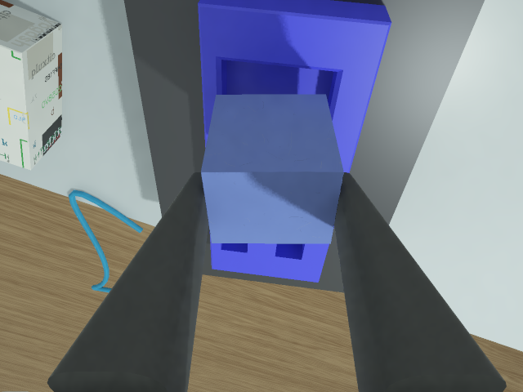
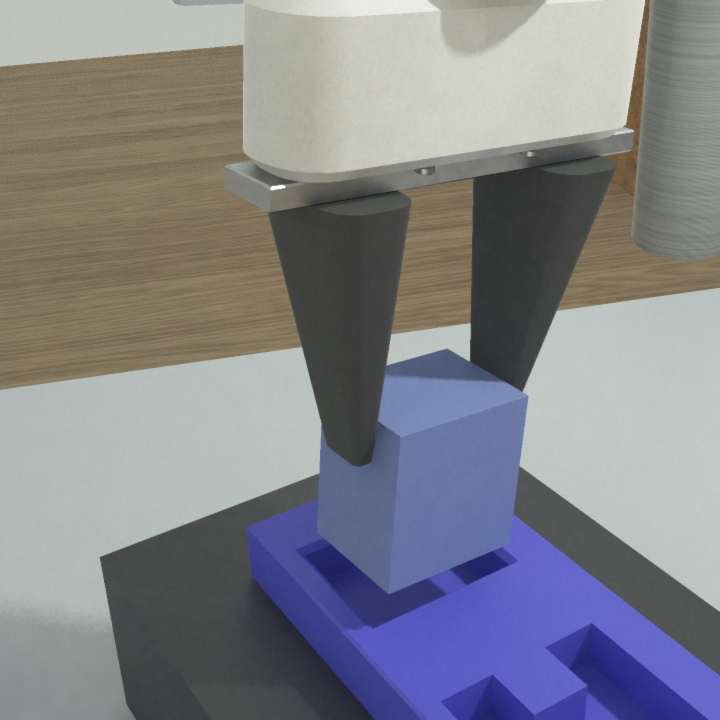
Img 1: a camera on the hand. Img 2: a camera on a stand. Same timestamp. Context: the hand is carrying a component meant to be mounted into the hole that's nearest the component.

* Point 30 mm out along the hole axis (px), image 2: (404, 473)
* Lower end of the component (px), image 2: (412, 538)

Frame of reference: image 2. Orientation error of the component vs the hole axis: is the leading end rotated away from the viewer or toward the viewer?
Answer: Toward
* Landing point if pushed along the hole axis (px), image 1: (272, 118)

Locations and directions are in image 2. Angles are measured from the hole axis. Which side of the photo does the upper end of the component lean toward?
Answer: The right.

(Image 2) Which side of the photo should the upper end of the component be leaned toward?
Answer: The left.
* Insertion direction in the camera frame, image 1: [0.11, -0.68, 0.73]
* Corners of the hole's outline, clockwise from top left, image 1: (220, 61), (337, 73), (321, 150), (221, 138)
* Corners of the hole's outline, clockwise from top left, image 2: (303, 550), (433, 496), (509, 560), (372, 623)
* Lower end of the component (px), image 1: (270, 130)
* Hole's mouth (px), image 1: (274, 109)
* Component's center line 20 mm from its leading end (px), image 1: (270, 158)
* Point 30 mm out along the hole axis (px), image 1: (268, 148)

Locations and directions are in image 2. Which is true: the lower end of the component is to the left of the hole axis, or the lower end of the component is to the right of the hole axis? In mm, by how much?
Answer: 2.3 mm right

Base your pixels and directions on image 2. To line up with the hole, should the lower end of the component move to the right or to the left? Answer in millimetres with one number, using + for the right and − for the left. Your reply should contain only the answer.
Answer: -2.3
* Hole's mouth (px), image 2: (405, 555)

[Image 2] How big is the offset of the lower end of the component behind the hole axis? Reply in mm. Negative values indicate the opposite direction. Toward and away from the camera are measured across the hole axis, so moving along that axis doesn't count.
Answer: -4.5

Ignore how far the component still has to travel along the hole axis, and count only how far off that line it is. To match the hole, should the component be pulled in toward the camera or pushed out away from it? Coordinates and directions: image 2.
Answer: Pushed out

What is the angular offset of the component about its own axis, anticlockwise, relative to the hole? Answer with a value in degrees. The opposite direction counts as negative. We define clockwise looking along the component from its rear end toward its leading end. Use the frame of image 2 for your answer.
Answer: +3.7
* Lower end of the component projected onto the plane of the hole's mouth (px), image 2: (413, 564)
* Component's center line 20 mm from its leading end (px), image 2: (417, 480)

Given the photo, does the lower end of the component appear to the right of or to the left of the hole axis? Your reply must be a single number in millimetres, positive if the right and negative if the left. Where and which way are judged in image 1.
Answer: -0.3
